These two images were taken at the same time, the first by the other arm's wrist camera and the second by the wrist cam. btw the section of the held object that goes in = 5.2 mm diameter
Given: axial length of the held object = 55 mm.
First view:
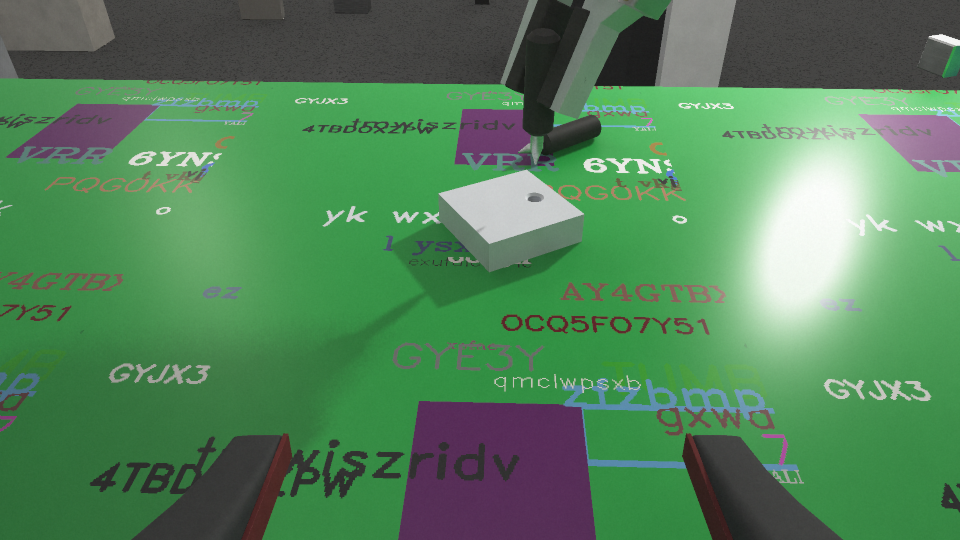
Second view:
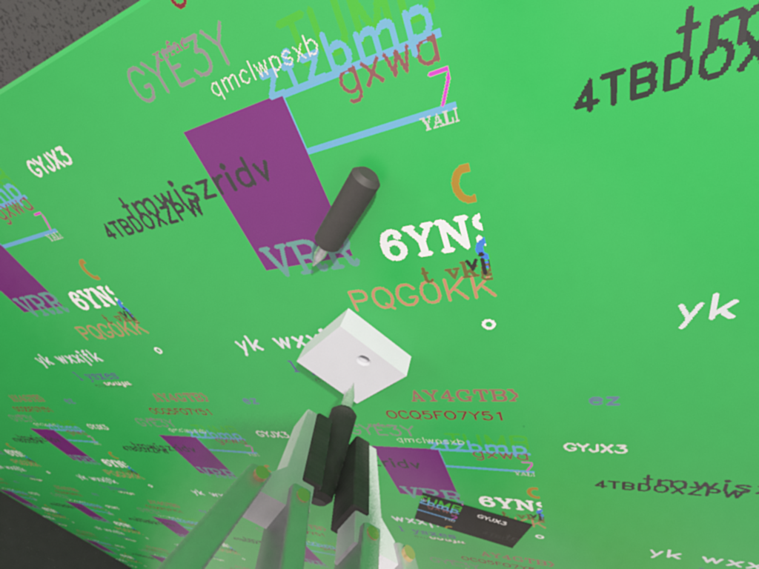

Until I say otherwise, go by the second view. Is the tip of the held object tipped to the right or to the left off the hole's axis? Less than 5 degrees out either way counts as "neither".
neither
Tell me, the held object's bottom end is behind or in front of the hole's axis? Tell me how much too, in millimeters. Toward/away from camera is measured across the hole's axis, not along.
0.5 mm in front
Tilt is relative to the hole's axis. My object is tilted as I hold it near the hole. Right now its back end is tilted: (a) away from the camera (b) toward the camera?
a
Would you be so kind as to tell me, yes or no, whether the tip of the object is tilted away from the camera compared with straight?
No
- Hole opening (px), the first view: (534, 197)
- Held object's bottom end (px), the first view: (535, 164)
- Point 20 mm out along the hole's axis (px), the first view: (536, 154)
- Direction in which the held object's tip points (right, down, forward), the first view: [-0.01, 0.78, 0.63]
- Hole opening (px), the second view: (363, 360)
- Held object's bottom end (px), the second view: (353, 383)
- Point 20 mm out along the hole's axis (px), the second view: (351, 391)
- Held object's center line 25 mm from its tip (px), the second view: (338, 430)
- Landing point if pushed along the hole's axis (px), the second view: (362, 359)
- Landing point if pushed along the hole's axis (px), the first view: (533, 196)
